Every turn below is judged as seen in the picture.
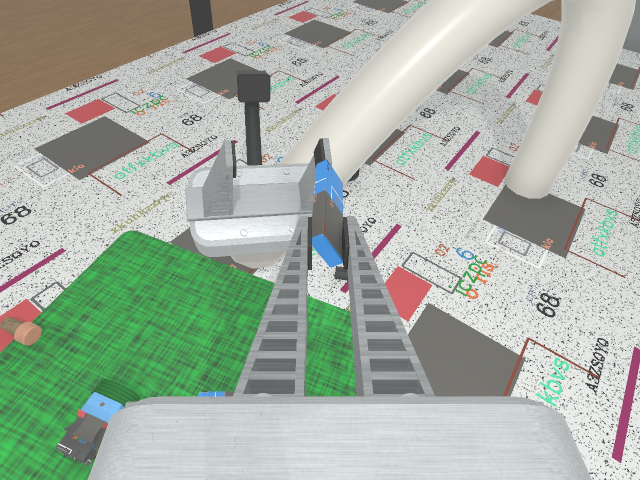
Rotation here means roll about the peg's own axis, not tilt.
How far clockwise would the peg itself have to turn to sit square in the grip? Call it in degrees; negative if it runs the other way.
30
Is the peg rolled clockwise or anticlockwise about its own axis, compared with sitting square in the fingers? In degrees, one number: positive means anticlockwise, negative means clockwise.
30
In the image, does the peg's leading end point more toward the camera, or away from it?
Away
